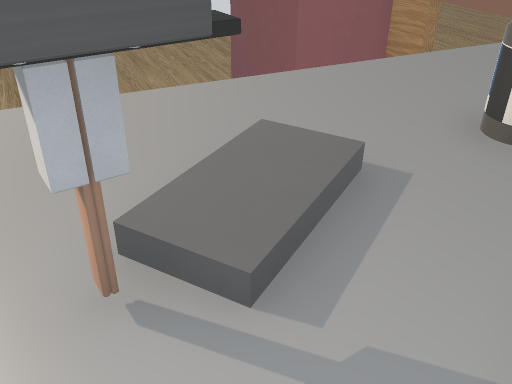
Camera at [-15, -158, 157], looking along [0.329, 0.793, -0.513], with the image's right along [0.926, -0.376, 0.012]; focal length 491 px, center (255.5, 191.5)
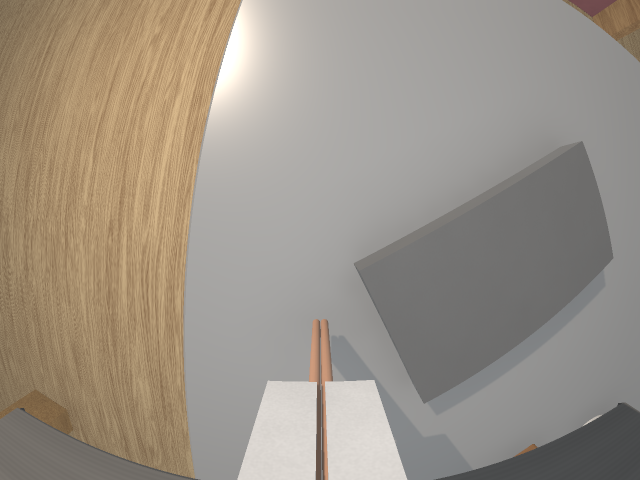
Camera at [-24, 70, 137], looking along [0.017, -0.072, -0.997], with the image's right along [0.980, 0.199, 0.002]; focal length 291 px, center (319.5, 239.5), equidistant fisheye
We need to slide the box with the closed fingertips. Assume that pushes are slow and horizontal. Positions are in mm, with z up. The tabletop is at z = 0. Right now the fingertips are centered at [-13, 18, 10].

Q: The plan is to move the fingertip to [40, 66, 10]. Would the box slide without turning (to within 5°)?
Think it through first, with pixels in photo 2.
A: The push goes from [320, 333] to [449, 256].
In photo 2, it goes mostly right.
The center of mass is at [515, 261].
The push's line passes above the center of mass.
Pushing right, above the center of mass, turns it clockwise.
Answer: No.
